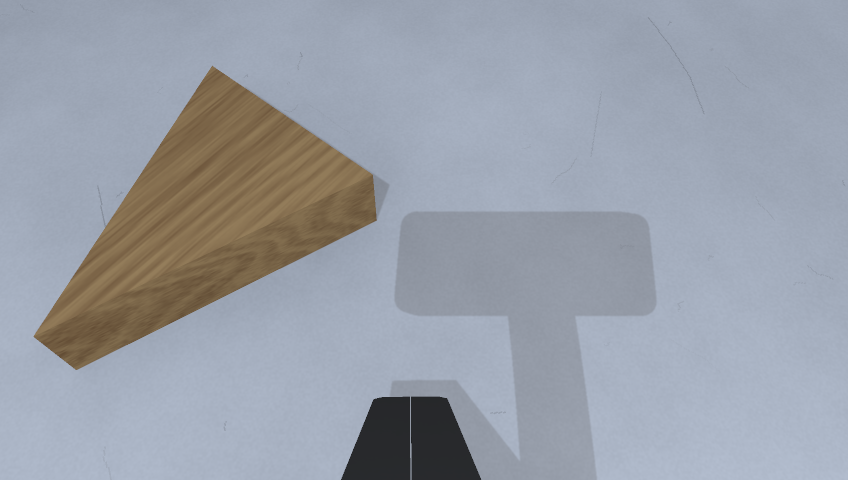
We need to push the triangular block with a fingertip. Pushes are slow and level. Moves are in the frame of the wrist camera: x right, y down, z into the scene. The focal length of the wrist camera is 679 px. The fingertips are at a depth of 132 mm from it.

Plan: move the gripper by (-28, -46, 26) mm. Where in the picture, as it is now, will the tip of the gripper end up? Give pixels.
(292, 182)

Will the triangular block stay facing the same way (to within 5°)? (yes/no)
no

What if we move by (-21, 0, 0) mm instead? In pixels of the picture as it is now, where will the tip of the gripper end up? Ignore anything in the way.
(300, 406)

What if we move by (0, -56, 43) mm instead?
(413, 148)
